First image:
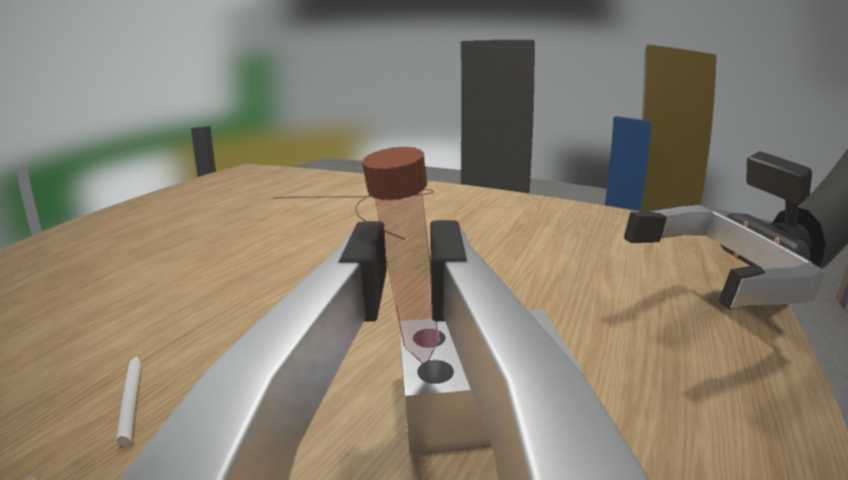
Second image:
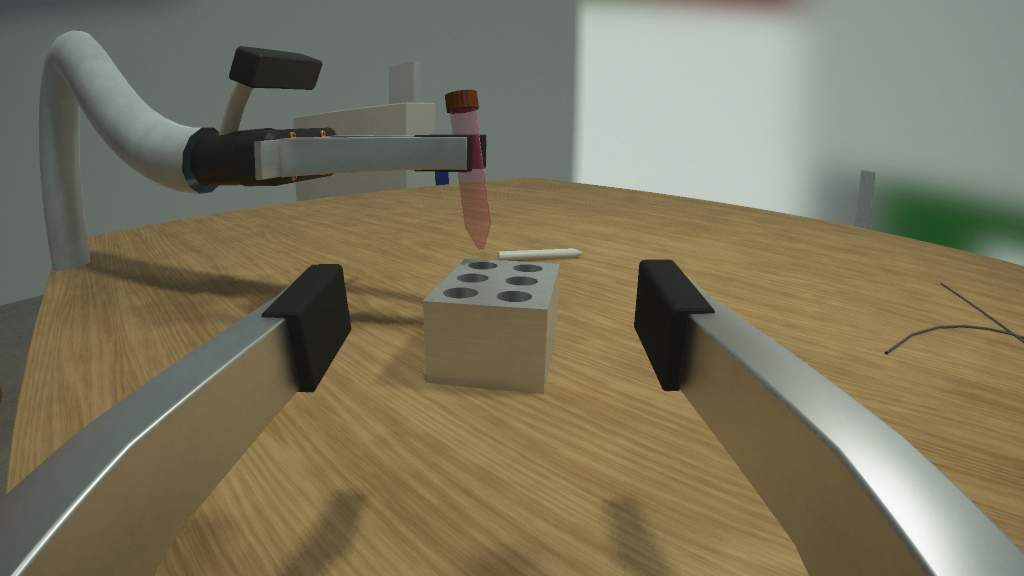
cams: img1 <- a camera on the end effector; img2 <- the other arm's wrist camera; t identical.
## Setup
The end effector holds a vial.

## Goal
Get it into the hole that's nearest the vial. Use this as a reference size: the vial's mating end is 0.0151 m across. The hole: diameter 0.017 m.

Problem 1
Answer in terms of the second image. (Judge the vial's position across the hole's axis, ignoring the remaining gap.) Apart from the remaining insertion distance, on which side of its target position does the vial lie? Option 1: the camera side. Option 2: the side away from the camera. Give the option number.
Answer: 2
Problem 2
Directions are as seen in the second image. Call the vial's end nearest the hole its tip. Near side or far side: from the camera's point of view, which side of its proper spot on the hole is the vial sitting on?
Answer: Far side
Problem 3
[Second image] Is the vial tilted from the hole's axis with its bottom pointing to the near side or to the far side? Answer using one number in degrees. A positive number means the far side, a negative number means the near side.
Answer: -8
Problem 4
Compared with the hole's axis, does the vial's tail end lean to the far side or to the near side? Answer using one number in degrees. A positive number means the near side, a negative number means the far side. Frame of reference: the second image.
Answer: -8
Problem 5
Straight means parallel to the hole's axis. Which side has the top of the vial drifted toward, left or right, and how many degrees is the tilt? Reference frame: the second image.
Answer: Left, 8°
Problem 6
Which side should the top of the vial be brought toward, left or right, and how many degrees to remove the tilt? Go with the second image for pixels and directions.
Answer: Right, 8°
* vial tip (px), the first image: (424, 360)
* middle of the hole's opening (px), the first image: (435, 371)
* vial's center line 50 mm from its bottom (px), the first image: (409, 269)
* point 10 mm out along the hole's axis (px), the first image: (435, 354)
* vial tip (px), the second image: (481, 248)
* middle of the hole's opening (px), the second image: (482, 265)
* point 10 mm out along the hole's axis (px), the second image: (482, 248)
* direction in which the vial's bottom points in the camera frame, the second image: [0.13, 0.98, 0.17]
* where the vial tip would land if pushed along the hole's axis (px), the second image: (481, 263)
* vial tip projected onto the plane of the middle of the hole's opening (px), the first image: (424, 375)
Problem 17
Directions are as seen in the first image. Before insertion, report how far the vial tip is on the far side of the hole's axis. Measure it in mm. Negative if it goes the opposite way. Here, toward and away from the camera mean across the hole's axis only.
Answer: -2.7
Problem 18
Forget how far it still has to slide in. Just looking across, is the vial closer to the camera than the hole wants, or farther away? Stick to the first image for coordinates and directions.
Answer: closer
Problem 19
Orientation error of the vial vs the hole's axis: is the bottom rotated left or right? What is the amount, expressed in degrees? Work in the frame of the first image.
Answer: right, 5°
